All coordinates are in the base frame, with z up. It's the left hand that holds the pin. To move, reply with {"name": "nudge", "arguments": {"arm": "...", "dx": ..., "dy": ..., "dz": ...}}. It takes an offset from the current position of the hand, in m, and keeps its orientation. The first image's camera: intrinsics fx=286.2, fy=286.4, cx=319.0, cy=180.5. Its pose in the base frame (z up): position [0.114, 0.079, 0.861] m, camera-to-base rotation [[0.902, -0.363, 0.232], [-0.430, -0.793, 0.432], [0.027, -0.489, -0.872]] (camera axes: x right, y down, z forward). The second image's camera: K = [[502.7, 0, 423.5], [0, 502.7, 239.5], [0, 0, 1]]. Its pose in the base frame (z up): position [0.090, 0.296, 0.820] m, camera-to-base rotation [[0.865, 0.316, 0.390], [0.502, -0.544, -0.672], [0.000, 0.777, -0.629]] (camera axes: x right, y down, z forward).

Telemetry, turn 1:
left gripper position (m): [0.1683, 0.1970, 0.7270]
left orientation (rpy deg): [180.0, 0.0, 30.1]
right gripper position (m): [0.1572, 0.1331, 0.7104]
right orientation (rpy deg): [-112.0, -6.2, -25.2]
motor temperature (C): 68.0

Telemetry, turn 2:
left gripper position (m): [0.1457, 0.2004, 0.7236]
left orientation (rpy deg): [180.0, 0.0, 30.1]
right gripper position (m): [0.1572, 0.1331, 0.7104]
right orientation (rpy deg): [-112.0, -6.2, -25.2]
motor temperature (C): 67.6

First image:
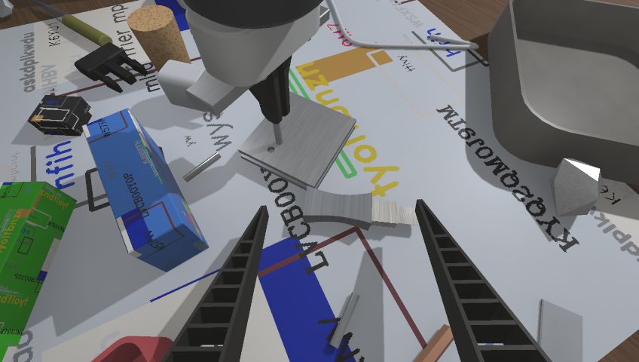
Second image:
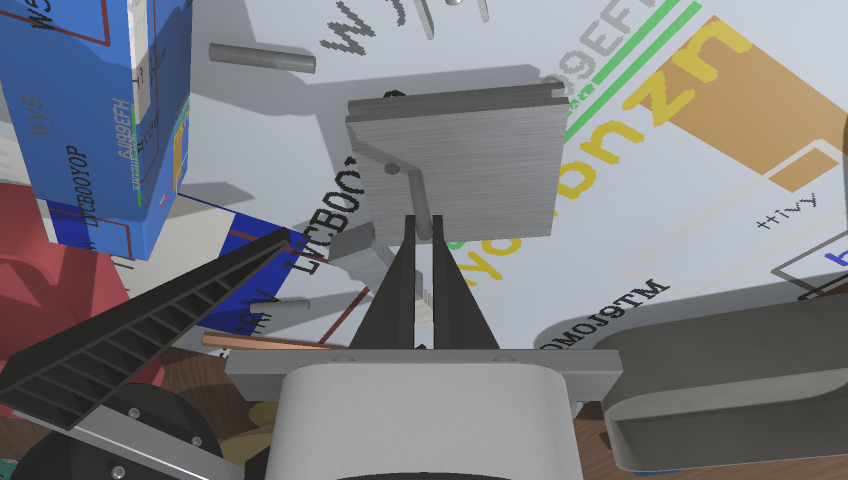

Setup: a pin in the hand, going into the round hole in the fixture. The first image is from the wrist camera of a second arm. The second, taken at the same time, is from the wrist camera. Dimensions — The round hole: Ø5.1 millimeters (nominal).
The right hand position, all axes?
[0.1572, 0.1331, 0.7104]
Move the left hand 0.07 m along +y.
{"name": "nudge", "arguments": {"arm": "left", "dx": 0.0000, "dy": 0.0700, "dz": 0.0000}}
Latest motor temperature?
67.6 C
